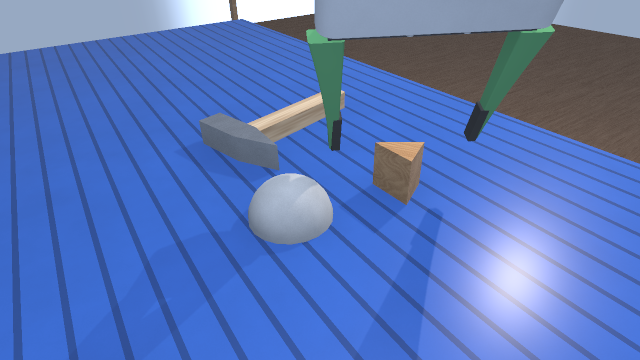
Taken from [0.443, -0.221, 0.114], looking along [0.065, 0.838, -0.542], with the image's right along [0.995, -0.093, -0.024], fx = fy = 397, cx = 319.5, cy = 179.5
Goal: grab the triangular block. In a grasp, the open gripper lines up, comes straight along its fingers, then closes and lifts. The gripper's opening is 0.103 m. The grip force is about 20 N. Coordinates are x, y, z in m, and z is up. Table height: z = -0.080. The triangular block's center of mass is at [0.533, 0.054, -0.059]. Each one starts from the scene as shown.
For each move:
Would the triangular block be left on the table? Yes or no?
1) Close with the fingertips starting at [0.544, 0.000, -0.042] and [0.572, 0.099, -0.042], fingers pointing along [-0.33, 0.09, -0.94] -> Yes
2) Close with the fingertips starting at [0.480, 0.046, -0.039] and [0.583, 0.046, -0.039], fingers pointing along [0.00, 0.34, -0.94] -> Yes
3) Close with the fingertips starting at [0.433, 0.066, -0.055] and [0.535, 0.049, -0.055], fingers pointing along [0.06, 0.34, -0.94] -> Yes
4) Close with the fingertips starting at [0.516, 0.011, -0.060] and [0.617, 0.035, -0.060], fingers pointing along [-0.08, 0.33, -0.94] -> Yes
